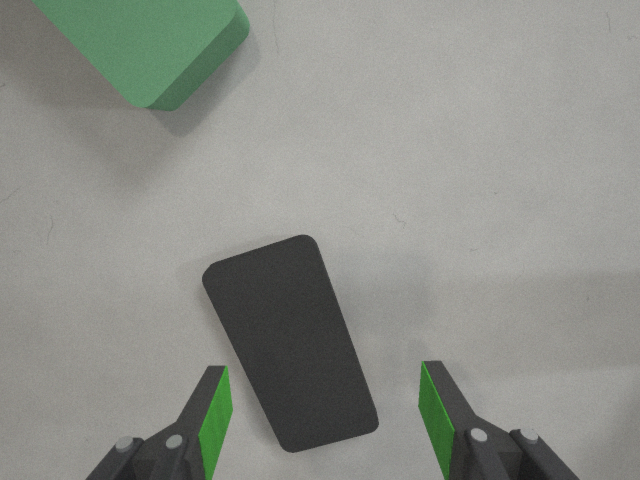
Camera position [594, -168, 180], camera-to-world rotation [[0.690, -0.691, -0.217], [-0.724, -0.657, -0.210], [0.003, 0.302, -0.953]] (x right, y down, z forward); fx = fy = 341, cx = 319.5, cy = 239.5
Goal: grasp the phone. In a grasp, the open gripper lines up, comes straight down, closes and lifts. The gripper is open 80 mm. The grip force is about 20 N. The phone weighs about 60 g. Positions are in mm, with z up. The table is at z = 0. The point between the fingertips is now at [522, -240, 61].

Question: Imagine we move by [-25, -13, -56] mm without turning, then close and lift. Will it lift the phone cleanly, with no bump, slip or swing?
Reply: No.

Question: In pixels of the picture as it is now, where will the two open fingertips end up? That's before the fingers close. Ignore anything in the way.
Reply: [243, 358] and [376, 355]

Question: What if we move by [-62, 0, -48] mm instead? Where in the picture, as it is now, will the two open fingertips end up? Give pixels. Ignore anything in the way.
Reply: [184, 392] and [318, 389]

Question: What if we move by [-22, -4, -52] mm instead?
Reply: [233, 350] and [370, 347]

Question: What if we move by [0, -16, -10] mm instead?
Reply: [262, 391] and [436, 387]

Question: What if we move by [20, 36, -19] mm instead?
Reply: [205, 284] and [387, 279]
